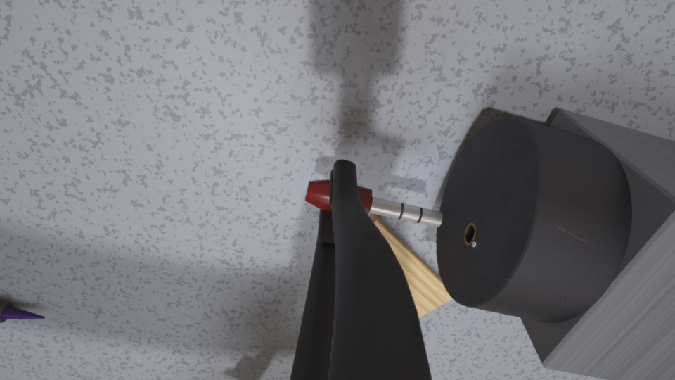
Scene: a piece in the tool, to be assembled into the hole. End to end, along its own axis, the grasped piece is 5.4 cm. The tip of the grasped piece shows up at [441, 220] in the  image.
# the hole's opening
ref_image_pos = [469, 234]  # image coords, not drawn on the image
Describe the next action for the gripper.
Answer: Move the piece 2.8 mm down in the image and 2.7 mm closer to the camera. Then push it straight in.
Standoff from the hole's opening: 11.5 mm
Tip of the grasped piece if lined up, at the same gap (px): [442, 227]
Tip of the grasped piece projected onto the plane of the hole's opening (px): [468, 226]
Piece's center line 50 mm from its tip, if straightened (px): [317, 191]
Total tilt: 2°
